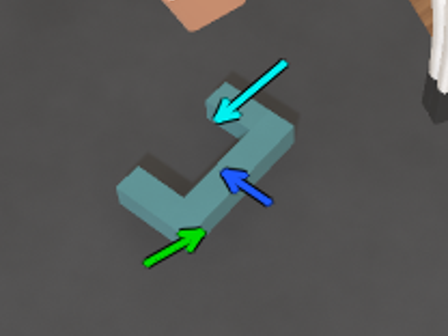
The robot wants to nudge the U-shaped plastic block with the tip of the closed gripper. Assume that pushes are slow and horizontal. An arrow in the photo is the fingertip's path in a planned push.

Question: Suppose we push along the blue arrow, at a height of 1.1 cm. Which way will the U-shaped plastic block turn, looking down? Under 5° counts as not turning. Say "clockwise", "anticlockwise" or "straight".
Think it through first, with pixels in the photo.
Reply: The push goes from [268, 202] to [225, 172].
In the photo, it goes mostly left.
The center of mass is at [216, 169].
The push's line passes through the center of mass.
Pushing left, through the center of mass, slides it with almost no turn.
Answer: straight
